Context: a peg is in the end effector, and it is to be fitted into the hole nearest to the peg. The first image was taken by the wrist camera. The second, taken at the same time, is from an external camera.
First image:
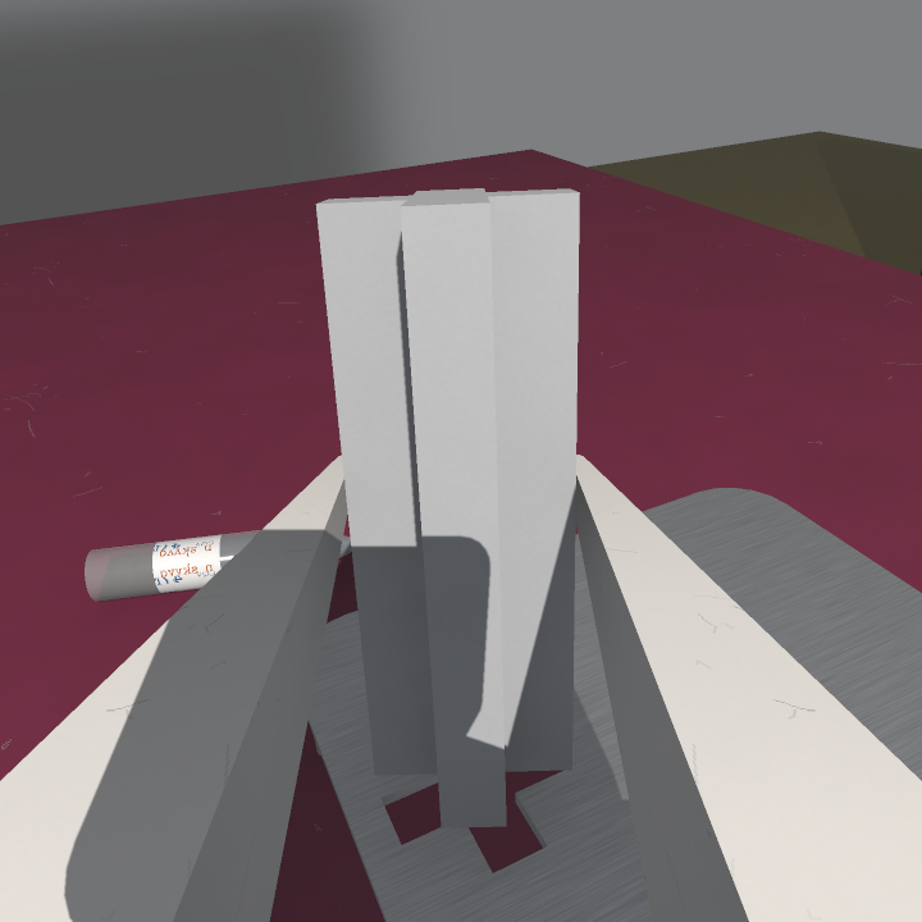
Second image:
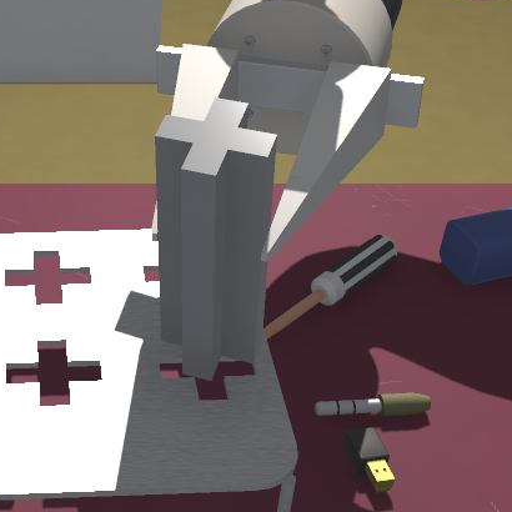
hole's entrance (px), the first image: x=476, y=782
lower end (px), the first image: x=473, y=751
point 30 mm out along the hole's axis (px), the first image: x=469, y=687
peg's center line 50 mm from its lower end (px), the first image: x=463, y=541
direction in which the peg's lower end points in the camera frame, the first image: [0.04, 0.93, 0.37]
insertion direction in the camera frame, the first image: [0.06, 0.85, 0.52]
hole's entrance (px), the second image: x=207, y=366
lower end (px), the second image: x=211, y=341
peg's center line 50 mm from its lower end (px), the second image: x=212, y=258
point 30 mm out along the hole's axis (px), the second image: x=213, y=312
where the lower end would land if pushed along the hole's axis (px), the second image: x=208, y=363
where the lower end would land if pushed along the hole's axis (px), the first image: x=476, y=789
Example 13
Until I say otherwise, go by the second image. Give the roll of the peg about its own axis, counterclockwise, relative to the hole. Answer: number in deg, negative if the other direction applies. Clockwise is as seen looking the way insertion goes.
-24.9
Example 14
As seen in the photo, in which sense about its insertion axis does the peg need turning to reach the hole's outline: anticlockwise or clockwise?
anticlockwise
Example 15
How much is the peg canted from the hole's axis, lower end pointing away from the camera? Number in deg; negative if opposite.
9.2
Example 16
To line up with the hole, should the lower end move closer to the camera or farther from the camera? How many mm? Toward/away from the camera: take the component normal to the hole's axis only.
closer, 1.8 mm
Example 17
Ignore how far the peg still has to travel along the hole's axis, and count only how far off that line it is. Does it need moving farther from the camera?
No.
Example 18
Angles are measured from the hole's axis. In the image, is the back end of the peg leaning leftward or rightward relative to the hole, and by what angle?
Leftward, 3.1°
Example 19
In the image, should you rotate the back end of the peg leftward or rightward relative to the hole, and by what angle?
Rightward, 3.1°
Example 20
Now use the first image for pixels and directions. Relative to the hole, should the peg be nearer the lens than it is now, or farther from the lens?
Farther
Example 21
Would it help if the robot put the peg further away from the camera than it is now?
Yes
